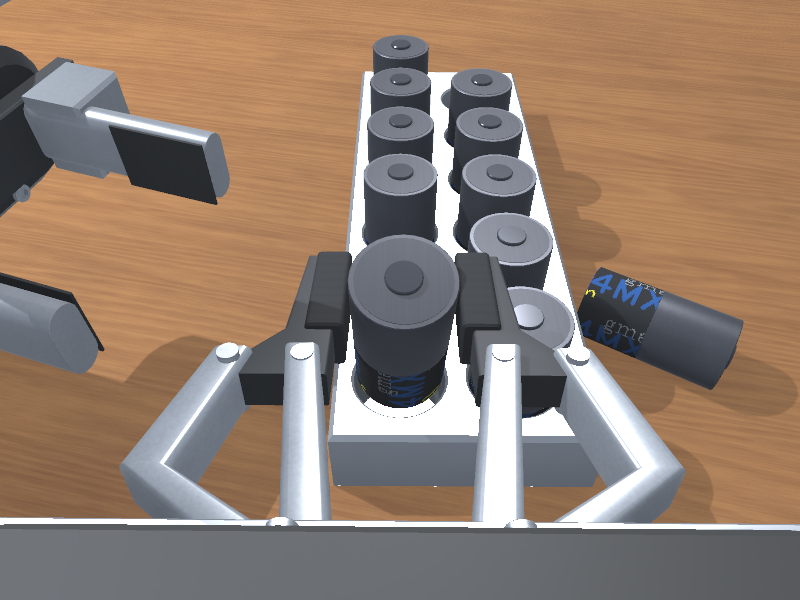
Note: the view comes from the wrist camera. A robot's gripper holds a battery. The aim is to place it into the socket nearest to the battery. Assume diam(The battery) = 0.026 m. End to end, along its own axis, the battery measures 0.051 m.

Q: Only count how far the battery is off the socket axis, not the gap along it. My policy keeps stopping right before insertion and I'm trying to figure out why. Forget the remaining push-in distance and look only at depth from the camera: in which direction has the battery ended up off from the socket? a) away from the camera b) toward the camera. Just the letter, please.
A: a
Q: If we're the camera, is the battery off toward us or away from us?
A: away from us
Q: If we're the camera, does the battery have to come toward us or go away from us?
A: toward us
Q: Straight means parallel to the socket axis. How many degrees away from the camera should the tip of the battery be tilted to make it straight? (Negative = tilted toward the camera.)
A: -15°
